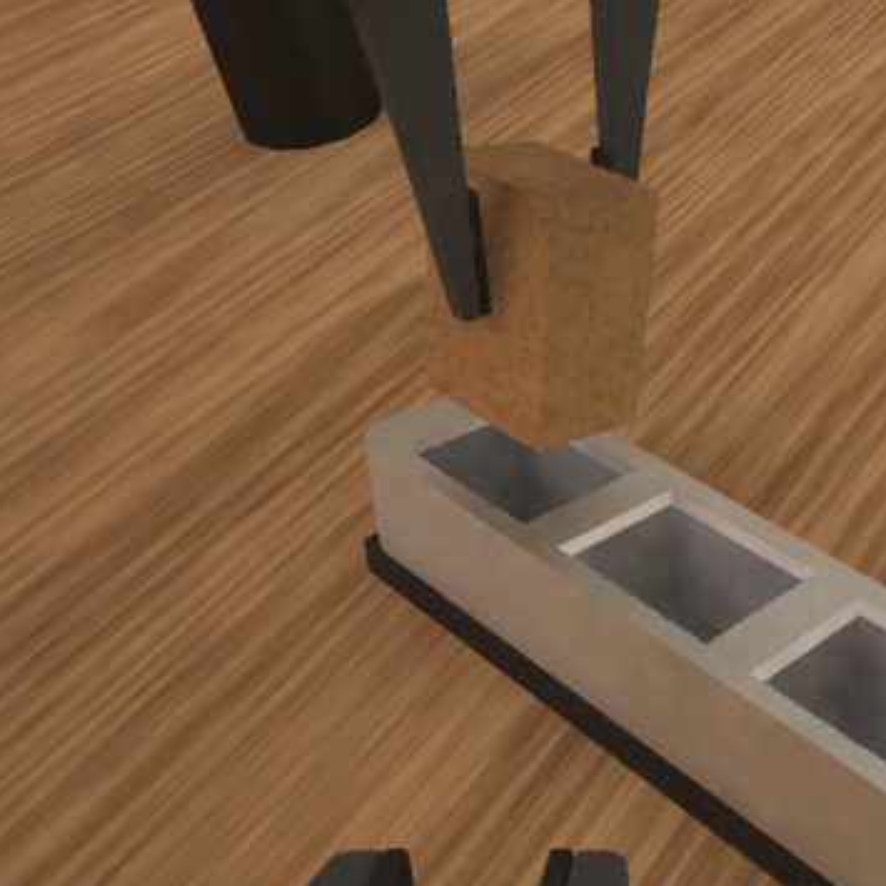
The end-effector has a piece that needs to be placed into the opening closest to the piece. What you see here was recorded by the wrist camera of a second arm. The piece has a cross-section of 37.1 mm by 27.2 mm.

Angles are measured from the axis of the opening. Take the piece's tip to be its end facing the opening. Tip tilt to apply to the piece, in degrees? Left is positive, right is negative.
-6°

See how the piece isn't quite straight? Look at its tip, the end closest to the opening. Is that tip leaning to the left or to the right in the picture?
Left

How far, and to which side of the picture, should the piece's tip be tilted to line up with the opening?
6° to the right

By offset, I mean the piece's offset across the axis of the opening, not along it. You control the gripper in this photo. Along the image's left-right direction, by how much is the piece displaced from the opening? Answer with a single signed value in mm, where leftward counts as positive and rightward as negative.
-3 mm

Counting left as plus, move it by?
3 mm

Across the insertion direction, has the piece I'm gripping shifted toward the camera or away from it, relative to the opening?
It has shifted toward the camera.

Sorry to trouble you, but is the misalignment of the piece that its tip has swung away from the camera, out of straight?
No

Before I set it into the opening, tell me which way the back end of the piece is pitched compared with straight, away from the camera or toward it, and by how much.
Away from the camera by 4°

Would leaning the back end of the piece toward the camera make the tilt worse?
No
